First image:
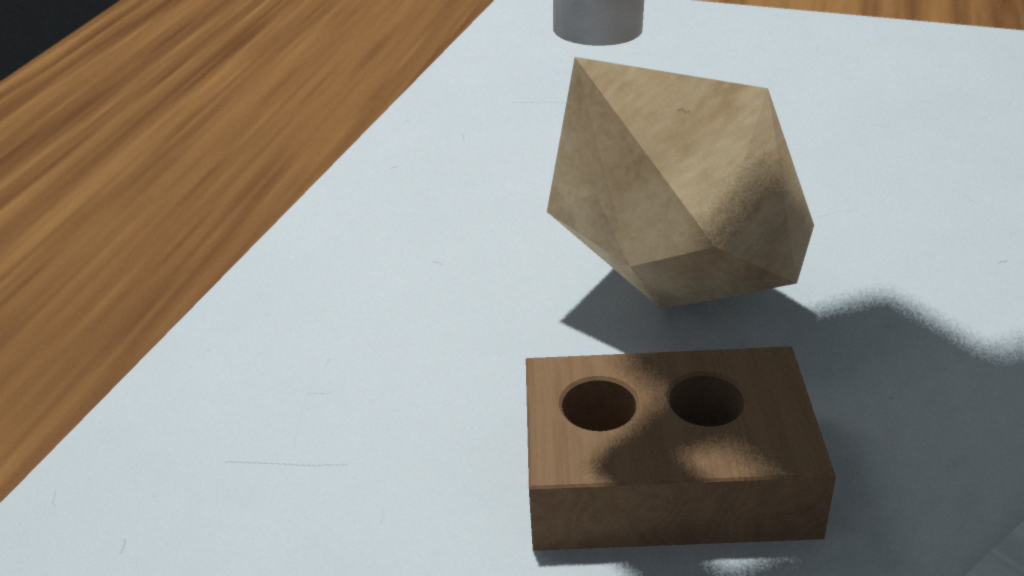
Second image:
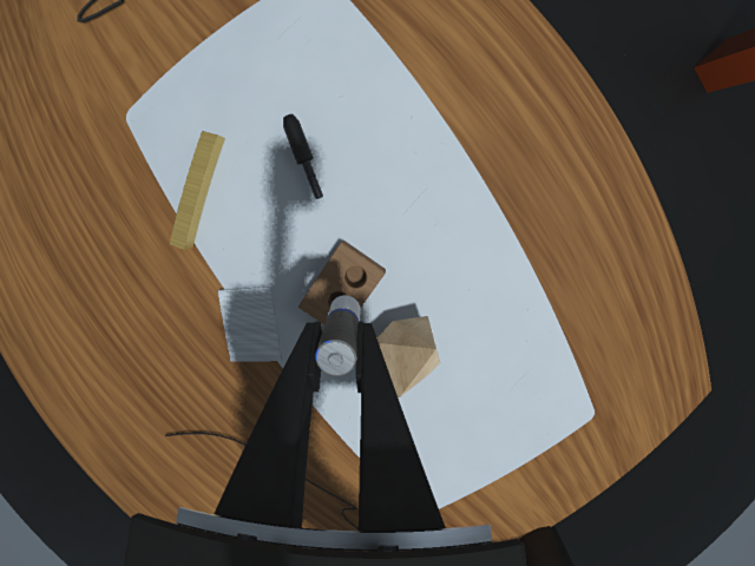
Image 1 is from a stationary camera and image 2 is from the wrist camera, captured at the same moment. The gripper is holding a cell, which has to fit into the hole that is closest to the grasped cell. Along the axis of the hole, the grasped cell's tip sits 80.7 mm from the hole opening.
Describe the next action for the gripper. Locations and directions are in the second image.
Swing the cell's back end 4° up in the image, pivoting on its leading end. Then guide it straight in.
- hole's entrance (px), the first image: (599, 402)
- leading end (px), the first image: (597, 31)
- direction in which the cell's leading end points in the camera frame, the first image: [0.01, 0.83, 0.55]
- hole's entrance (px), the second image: (355, 277)
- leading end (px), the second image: (345, 309)
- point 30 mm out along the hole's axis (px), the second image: (352, 286)
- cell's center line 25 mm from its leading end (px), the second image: (341, 330)
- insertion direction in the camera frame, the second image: [0.00, -0.20, 0.98]
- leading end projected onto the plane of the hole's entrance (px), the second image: (355, 277)
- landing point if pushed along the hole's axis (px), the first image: (599, 402)
